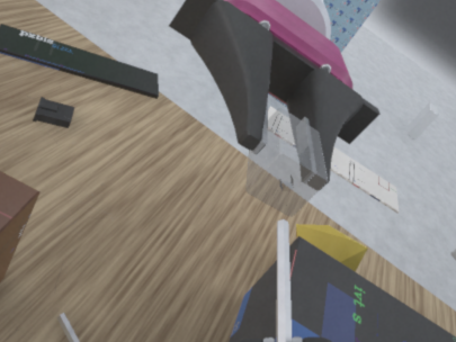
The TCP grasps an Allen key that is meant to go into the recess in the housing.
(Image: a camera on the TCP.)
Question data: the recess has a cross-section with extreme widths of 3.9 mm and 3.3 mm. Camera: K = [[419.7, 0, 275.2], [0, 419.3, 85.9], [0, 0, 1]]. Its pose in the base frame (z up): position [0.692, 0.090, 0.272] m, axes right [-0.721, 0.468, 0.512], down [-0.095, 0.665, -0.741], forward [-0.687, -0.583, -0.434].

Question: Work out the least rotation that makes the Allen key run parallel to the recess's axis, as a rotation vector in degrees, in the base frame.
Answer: [2, -1, 0]
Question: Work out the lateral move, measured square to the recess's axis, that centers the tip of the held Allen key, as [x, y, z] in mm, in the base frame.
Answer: [-1.5, 1.0, -0.1]
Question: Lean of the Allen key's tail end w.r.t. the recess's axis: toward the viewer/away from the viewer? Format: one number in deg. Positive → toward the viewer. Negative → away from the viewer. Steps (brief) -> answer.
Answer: If it were straight, the Allen key would be seen about 45° from end-on
It's seen about 47° from end-on
Its tail end leans 47 - 45 = 2° away from the viewer, so its tip points toward the viewer
=> -2
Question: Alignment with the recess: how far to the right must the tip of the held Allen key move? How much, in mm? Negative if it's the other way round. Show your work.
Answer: Tip at (282, 223), recess at (286, 186)
Gap along the axis ≈ 14.6 mm
Pushed straight in, it lands at (281, 183)
Its miss has a component of 5.4 px to the left
Scale that way ≈ 3.62 px/mm
Offset = 5.4 / 3.62 = 1.5 mm
=> 1.5
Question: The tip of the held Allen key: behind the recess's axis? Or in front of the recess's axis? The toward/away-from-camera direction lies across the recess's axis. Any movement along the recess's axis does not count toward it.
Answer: in front
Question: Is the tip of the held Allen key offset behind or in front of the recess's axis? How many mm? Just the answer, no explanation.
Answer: in front, 1.1 mm
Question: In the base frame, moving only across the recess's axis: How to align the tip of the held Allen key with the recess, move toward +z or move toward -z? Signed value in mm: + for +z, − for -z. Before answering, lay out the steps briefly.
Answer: Move to the right ≈ 1.5 mm, along [-0.71, 0.44, 0.55]
Move away from the viewer ≈ 1.1 mm, along [-0.43, 0.35, -0.83]
z: 1.5 × 0.55 + 1.1 × -0.83 = -0.1 mm
=> -0.1
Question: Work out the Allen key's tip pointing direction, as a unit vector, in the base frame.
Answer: [-0.56, -0.83, -0.02]
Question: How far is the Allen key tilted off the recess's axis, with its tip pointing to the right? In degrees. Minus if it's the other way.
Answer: 1
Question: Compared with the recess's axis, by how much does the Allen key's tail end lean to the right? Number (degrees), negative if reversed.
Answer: -1
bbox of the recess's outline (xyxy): [280, 181, 293, 191]
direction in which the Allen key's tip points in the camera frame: [0.00, -0.49, 0.87]
